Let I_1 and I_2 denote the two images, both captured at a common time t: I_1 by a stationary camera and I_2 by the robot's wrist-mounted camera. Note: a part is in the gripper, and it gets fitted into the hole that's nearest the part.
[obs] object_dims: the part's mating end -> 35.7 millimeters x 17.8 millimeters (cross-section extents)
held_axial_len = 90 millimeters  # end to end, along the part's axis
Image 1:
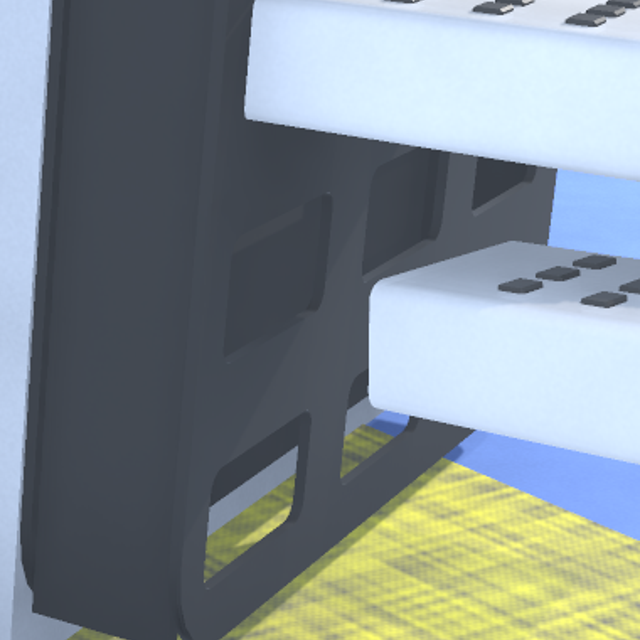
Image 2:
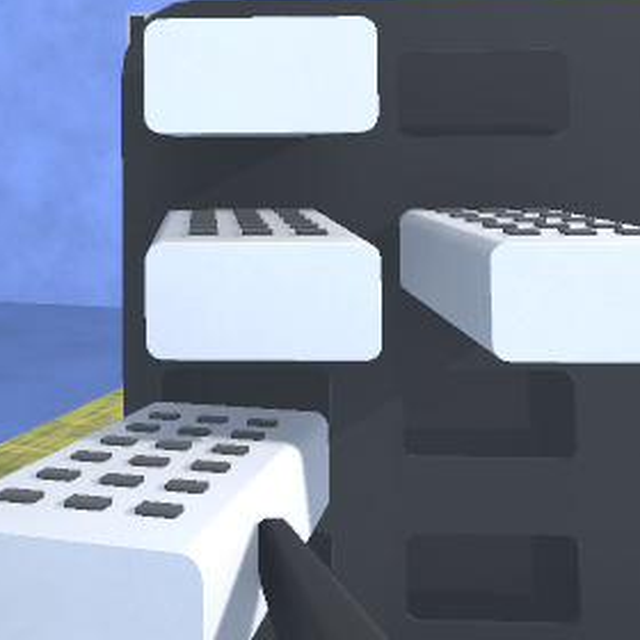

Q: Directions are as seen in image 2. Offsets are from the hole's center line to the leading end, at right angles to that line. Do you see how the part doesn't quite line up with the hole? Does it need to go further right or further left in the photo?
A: It needs to go further right.

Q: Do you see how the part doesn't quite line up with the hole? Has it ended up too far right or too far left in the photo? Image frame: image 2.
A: It's ended up too far left.

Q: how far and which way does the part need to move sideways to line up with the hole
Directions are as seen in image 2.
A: 3.4 mm right

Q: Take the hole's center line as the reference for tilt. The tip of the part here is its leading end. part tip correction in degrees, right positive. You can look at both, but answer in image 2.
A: -14

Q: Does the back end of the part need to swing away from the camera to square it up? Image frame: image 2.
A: Yes
